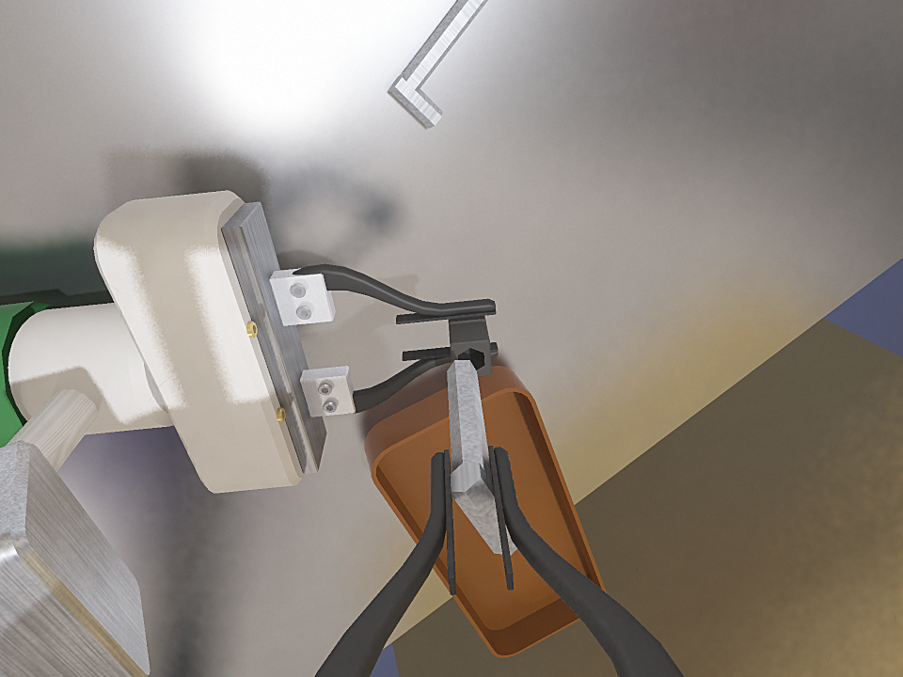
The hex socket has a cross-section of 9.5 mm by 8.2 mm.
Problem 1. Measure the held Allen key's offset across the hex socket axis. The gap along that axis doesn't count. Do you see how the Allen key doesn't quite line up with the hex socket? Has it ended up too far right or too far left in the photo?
It's ended up too far left.
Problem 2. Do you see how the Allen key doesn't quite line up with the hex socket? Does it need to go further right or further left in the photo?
It needs to go further right.
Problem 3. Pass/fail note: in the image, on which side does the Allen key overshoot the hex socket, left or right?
Left
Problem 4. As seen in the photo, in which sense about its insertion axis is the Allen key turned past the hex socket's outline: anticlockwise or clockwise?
anticlockwise
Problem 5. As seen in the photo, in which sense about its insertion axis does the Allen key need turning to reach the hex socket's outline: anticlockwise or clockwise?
clockwise
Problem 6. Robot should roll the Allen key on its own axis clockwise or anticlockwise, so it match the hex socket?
clockwise
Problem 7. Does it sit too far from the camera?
No.
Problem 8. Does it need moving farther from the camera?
Yes.
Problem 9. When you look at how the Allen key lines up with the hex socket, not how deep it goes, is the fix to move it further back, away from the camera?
Yes
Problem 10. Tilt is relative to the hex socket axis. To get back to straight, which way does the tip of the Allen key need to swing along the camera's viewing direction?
Toward the camera
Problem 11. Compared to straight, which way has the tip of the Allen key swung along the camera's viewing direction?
Away from the camera
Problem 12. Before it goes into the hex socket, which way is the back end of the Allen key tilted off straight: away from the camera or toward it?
The back end is tilted 4.1° toward the camera.
